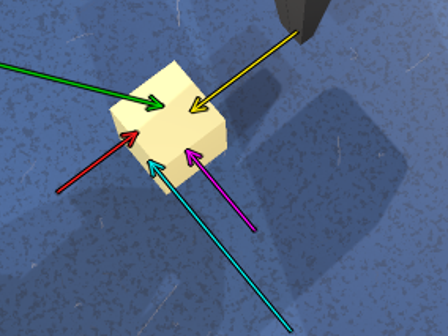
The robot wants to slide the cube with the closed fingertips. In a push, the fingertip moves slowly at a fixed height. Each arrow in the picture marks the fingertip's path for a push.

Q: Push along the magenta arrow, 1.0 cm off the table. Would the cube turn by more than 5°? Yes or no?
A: No
